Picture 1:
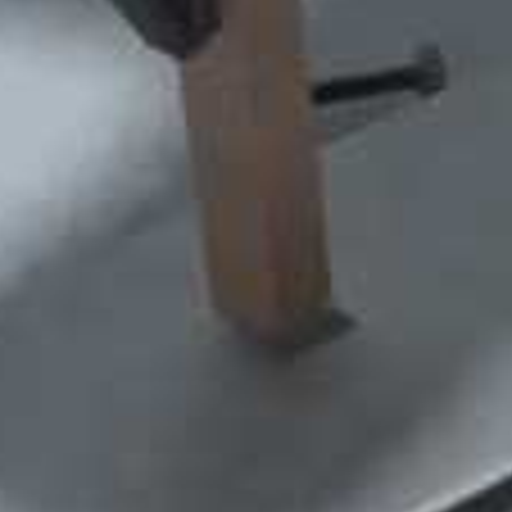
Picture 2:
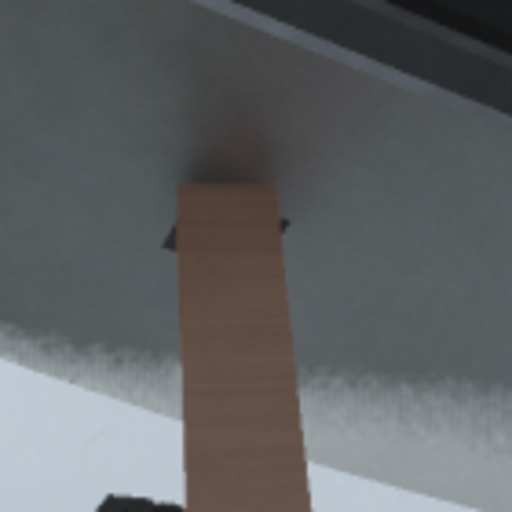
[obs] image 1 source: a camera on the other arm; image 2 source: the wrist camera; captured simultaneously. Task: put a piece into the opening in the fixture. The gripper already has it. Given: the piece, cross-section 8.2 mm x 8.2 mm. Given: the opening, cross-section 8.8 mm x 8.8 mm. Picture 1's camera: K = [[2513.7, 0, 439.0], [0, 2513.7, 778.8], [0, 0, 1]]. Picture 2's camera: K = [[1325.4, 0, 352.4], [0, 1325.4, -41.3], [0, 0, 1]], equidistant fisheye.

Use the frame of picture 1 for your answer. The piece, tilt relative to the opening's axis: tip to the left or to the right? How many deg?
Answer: left, 4°

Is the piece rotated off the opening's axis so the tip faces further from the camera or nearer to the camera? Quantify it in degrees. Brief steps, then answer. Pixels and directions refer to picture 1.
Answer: If it were straight, the piece would be seen about 51° from end-on
It's seen about 60° from end-on
Its tail end leans 60 - 51 = 9° further from the camera, so its tip points nearer to the camera
Answer: nearer, 9°

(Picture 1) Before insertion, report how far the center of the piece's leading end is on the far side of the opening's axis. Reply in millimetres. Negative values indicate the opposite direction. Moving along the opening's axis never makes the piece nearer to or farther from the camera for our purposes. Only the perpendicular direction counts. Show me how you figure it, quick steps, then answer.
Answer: Picture 1: tip at (273, 304), opening at (296, 321)
Picture 2: tip at (225, 220), opening at (225, 234)
Let g be the gap along the axis, d the offset away from picture 1's camera, and s the offset to the right in picture 1
s ≈ -1.9 mm
In picture 1 it looks 2.0 mm out along the axis: 0.78 g + 0.63 d = 2.0
In picture 2 it looks -1.2 mm out along the axis: 0.73 g - 0.52 d + 0.44 s = -1.2
Solving: g = 0.9 mm, d = 2.0 mm
Answer: 2.0

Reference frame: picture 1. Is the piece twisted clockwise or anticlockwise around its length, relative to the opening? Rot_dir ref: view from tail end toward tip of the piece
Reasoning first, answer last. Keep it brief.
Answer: Across its tip, its midline runs from (240, 293) to (306, 315)
Matched to the opening, that would run from (252, 287) to (293, 322)
So it's rolled about 22° anticlockwise
Answer: anticlockwise

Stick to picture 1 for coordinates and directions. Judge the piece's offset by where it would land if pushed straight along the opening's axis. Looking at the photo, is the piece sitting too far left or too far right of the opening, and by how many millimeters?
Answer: Too far left, 1.9 mm
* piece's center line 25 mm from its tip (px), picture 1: (242, 61)
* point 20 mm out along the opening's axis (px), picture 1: (263, 149)
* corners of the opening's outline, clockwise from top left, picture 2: (197, 185), (291, 221), (251, 279), (160, 246)
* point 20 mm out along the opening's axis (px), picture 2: (198, 420)
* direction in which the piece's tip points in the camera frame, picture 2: [-0.11, -0.53, 0.84]
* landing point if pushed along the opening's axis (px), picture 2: (226, 212)
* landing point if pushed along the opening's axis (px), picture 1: (274, 312)
